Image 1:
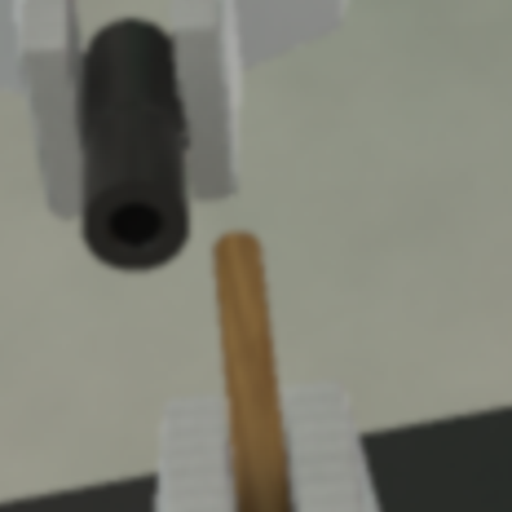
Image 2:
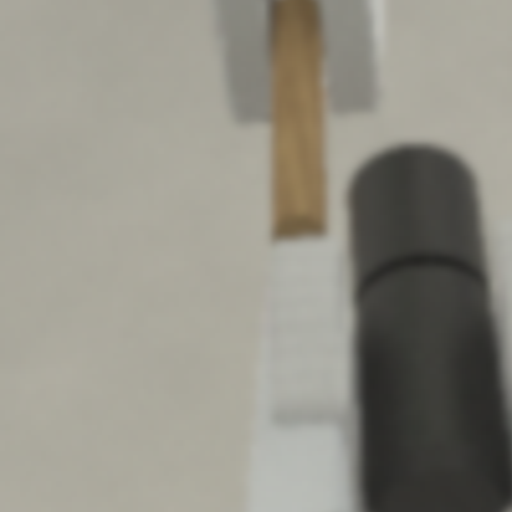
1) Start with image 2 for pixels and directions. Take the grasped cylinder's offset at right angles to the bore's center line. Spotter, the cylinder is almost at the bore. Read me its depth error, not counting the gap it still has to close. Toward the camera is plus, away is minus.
-4.9 mm
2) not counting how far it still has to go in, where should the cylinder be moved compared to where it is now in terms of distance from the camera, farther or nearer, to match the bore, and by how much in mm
nearer, 4.9 mm
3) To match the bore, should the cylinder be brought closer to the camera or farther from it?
Closer
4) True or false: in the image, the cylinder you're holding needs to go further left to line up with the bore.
False
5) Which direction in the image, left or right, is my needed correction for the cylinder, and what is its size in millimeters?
Right, 10.9 mm
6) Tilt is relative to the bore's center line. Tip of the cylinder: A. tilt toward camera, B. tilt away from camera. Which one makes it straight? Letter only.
B
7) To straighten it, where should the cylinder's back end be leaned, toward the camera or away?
It should be leaned toward the camera.
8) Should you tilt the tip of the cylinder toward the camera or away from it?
away
